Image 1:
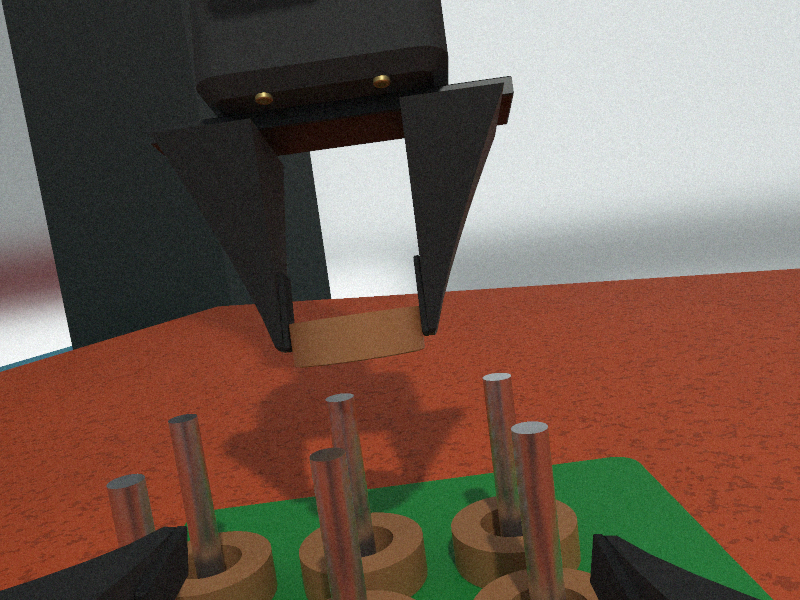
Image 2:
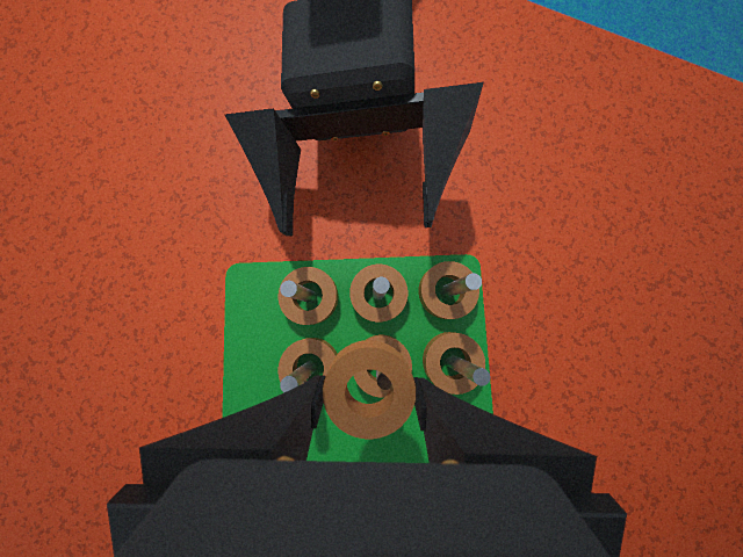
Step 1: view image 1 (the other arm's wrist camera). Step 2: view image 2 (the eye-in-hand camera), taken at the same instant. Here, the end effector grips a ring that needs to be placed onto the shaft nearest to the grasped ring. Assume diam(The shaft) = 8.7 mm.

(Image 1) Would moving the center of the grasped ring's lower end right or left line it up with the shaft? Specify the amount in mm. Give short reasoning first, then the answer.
Leading end at (360, 357), shaft at (339, 397)
Gap along the axis ≈ 12.0 mm
Pushed straight on, it lands at (365, 396)
Its miss has a component of 26.1 px right
Scale that way ≈ 3.32 px/mm
Offset = 26.1 / 3.32 = 7.9 mm
Answer: 7.9 mm left

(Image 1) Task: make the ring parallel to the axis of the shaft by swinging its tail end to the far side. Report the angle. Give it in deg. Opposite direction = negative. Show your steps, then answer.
Leading end at (360, 357)
10 mm back along its center line: (355, 324)
If it were straight, that would be at (355, 324)
The difference has a component of 1.0 px to the far side
At about 0.57 px/mm, that's 1.0 / 0.57 = 1.8 mm
Its tail end leans asin(1.8 / 10) = 10° that way, so its leading end points to the near side
Answer: -10

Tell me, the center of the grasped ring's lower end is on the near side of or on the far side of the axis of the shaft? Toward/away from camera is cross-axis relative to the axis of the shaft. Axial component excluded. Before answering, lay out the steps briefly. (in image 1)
Leading end at (360, 357), shaft at (339, 397)
Gap along the axis ≈ 12.0 mm
Pushed straight on, it lands at (365, 396)
Its miss has a component of 2.6 px to the near side
Scale that way ≈ 0.89 px/mm
Offset = 2.6 / 0.89 = 2.9 mm
Answer: near side

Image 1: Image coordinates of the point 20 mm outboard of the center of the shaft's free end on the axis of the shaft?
(330, 333)

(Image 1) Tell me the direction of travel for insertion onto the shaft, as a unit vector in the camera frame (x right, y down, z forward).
[0.13, 0.98, 0.15]

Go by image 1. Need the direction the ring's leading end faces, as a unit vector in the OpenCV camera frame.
[0.14, 0.99, -0.02]

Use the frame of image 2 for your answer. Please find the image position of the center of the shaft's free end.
(385, 380)

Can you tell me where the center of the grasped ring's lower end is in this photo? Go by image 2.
(369, 382)

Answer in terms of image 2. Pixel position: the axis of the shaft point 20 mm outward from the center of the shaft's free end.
(387, 390)

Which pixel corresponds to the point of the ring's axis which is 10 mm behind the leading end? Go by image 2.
(369, 390)

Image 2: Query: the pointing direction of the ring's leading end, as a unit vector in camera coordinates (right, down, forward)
[-0.02, -0.04, 1.00]

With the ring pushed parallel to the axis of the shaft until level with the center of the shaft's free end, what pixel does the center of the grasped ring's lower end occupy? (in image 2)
(369, 377)

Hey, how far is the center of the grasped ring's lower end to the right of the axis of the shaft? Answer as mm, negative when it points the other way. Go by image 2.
-8.2

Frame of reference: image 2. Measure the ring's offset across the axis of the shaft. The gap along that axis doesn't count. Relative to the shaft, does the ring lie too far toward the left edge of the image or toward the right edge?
It lies too far toward the left edge.
